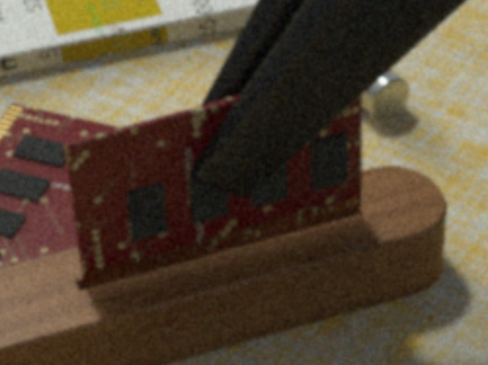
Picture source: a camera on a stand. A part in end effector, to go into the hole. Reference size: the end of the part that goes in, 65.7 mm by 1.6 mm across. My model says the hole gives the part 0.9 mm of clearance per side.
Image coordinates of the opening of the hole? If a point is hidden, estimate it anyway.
[220, 247]
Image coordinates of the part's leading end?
[223, 243]
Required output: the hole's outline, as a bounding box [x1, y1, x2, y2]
[75, 204, 363, 291]
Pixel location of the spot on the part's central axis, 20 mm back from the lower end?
[219, 177]
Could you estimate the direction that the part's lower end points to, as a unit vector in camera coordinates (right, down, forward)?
[0.10, 0.74, 0.66]
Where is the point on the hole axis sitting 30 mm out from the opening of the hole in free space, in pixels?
[215, 145]
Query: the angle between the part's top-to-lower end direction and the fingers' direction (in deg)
41
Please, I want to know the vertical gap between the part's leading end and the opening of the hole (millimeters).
2.0
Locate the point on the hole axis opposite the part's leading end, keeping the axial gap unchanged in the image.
[220, 240]
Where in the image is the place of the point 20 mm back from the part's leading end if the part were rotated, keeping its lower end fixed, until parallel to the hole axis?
[220, 176]
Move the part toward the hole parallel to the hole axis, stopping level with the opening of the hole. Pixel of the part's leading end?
[223, 250]
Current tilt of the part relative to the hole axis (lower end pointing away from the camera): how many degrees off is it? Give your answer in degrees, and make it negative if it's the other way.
1
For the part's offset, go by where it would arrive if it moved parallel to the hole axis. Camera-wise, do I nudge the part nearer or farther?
farther
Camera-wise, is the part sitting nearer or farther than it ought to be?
nearer
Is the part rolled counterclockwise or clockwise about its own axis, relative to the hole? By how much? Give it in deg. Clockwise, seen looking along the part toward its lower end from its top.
0 degrees
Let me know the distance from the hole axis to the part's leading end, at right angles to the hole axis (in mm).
1.3
